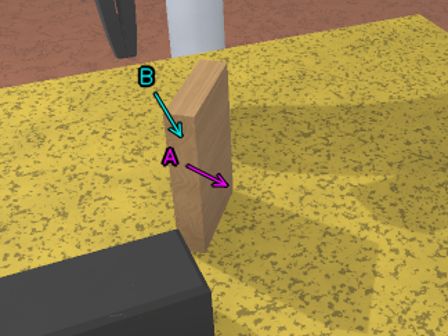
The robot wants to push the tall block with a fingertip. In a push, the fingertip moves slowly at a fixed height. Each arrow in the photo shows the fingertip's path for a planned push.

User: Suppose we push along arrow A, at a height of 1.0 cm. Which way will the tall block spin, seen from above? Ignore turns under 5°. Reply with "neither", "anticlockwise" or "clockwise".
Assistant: clockwise
